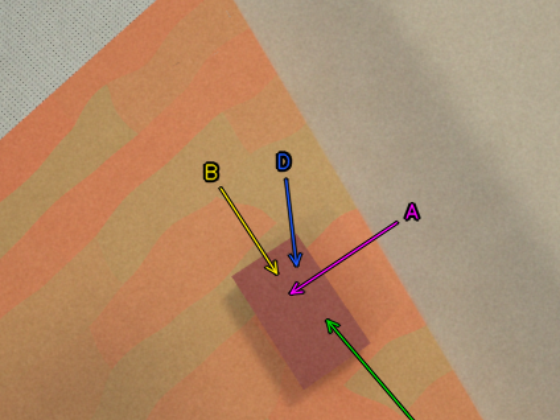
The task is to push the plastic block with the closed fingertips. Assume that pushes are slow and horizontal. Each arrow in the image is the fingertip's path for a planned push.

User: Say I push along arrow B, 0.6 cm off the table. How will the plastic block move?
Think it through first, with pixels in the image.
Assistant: The push goes from (220, 188) to (276, 273).
In the image, it goes mostly down.
The center of mass is at (301, 310).
The push's line passes through the center of mass.
Pushing down, through the center of mass, slides it with almost no turn.
Answer: It slides along with almost no turn.
